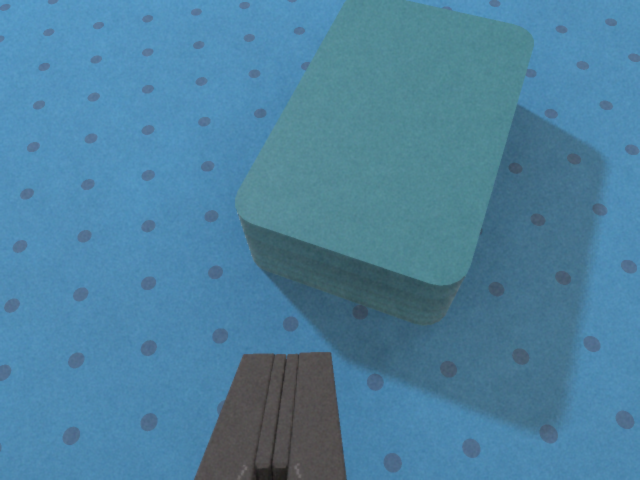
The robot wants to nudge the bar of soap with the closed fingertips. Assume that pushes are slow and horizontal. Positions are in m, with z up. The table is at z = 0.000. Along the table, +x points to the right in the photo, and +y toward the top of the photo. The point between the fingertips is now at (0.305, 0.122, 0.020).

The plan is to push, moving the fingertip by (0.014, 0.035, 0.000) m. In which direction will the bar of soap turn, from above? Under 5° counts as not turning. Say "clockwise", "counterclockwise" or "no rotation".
no rotation

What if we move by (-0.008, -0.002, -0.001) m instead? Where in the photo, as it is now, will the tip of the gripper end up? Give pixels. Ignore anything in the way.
(250, 394)

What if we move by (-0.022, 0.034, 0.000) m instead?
(203, 246)

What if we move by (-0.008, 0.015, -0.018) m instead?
(265, 342)

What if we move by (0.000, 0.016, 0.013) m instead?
(285, 287)
